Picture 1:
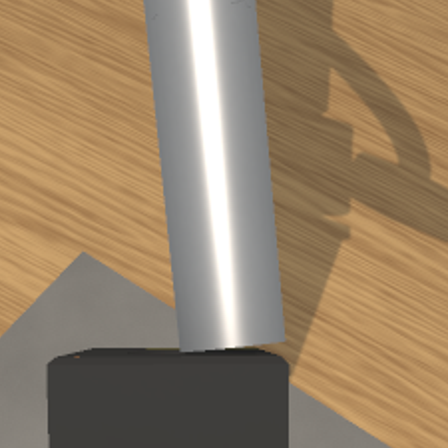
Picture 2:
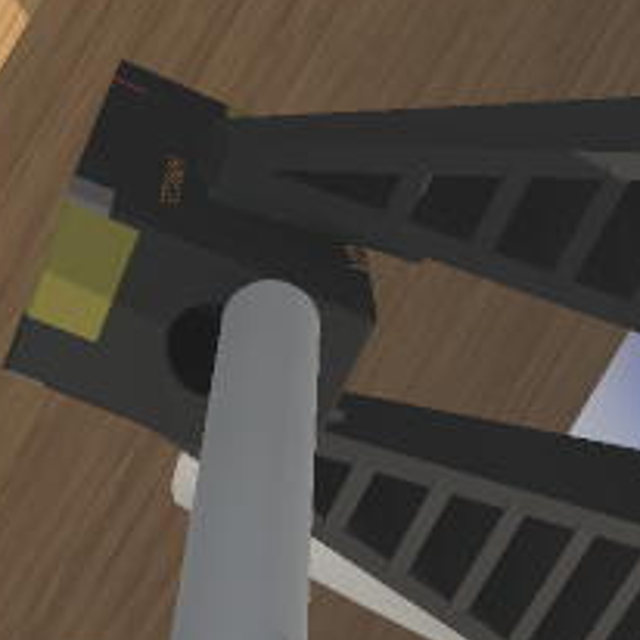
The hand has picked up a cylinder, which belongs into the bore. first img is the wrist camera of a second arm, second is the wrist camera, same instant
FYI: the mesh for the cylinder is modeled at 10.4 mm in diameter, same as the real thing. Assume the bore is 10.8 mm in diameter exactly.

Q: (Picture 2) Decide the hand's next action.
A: Swing the cylinder's tail end 2.4° to the right and 5.1° toward the viewer, pivoting on its tip. Shift the cylinder 5.9 mm to the left and 3.3 mm away from the viewer. Then guide it straight in.

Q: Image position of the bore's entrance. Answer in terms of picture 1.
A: (180, 351)

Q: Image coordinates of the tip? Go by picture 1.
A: (232, 346)

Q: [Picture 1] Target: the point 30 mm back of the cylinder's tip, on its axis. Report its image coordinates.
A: (201, 23)

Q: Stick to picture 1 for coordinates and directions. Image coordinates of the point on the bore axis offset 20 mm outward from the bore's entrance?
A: (178, 148)

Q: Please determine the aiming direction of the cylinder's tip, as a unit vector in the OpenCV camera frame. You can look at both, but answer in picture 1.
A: [0.10, 0.98, 0.14]

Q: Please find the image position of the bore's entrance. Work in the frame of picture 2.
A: (214, 350)

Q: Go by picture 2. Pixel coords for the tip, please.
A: (270, 325)

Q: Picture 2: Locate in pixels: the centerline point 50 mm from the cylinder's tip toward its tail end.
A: (242, 607)

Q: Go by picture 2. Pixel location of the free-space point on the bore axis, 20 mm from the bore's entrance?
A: (207, 429)

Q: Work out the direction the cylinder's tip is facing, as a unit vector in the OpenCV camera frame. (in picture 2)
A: [0.08, -0.60, 0.80]

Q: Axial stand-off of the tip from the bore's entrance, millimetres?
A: 0.6 mm

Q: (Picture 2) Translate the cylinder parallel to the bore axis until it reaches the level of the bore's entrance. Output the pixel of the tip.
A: (270, 323)

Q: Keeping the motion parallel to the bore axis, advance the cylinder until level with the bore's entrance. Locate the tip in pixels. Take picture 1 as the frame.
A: (232, 352)

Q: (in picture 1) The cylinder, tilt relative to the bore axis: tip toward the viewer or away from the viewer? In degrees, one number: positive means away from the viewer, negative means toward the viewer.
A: -0.3

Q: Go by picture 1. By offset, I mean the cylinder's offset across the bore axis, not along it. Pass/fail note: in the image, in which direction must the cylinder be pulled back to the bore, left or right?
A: Left

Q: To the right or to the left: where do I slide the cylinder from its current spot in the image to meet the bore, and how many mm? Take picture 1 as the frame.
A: To the left, 5.3 mm
